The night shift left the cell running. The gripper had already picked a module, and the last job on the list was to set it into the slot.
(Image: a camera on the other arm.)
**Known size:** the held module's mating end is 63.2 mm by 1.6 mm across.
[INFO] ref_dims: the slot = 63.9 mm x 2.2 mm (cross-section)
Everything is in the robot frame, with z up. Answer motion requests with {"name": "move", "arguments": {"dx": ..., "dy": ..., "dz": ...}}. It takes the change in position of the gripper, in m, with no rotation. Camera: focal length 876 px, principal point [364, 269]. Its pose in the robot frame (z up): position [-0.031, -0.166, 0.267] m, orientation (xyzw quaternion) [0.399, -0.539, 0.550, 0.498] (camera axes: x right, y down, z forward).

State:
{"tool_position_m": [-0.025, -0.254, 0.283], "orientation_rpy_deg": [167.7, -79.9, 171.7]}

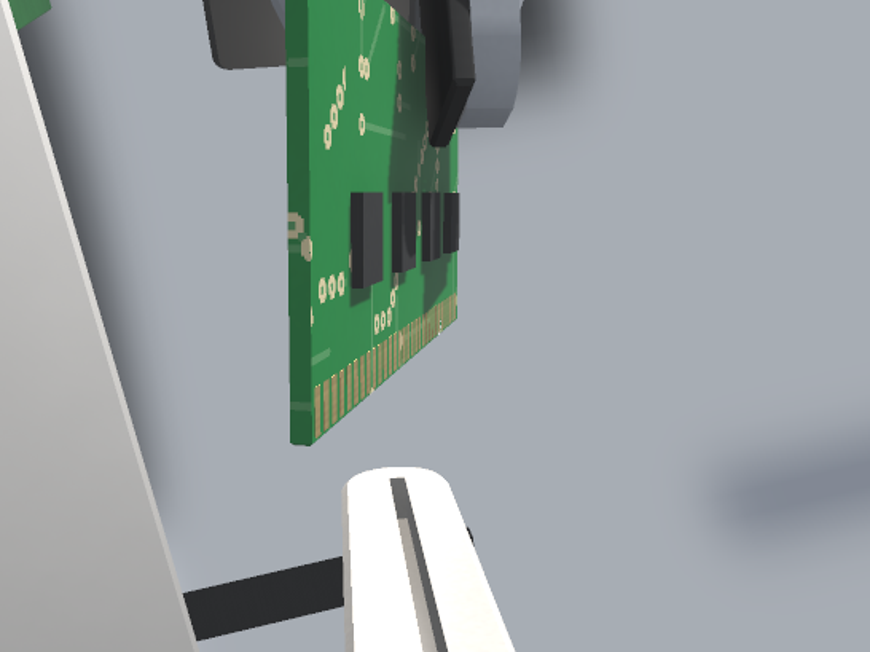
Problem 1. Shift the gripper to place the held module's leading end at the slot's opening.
{"name": "move", "arguments": {"dx": -0.023, "dy": 0.001, "dz": -0.002}}
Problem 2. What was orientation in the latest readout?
[167.7, -79.9, 171.7]
